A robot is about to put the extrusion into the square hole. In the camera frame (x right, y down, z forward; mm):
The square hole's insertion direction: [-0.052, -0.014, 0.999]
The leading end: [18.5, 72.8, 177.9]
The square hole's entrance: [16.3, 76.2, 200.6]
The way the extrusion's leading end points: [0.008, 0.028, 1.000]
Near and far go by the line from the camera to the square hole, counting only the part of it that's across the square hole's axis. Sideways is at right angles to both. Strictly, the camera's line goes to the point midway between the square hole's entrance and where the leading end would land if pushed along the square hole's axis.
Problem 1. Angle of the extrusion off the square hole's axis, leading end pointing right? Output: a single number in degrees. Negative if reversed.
+2
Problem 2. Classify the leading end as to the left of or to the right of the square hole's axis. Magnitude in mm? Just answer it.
right, 2.3 mm
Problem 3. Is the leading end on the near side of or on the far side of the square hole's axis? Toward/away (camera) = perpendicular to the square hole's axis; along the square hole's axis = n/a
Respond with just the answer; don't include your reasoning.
near side
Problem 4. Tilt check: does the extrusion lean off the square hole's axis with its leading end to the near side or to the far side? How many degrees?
far side, 3 deg
